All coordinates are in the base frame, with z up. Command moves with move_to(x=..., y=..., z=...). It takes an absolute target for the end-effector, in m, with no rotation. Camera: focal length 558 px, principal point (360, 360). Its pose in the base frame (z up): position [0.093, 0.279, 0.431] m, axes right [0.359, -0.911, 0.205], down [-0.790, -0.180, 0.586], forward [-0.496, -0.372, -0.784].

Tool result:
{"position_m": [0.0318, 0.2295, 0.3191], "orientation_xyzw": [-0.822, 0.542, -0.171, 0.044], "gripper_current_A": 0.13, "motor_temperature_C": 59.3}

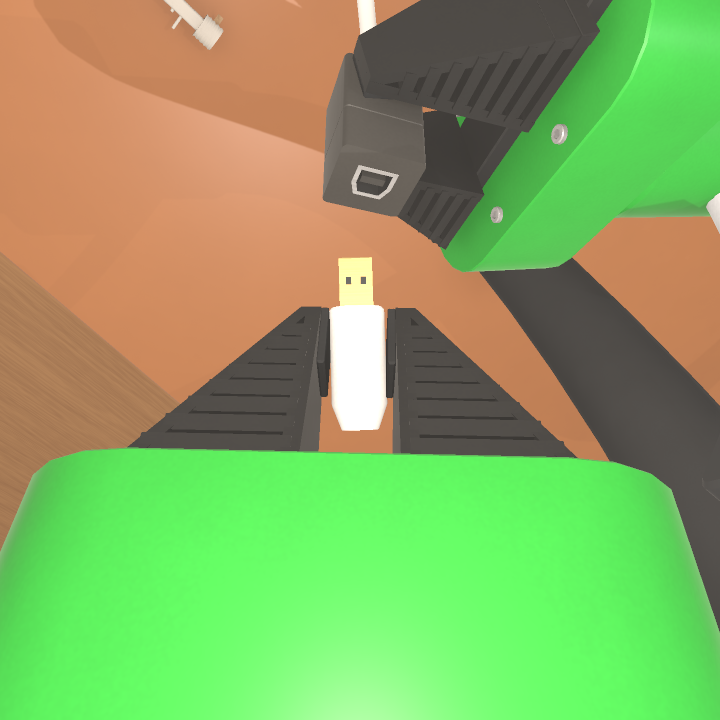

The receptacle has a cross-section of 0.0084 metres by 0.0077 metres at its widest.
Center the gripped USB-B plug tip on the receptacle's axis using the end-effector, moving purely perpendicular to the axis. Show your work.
Now at [0.0318, 0.2295, 0.3191]
Move by [0.0038, -0.0027, 0.0022]
x: 0.0318 + 0.0038 = 0.0356
y: 0.2295 - 0.0027 = 0.2268
z: 0.3191 + 0.0022 = 0.3213
Final answer: move_to(x=0.0356, y=0.2268, z=0.3213)
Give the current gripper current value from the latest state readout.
0.13 A
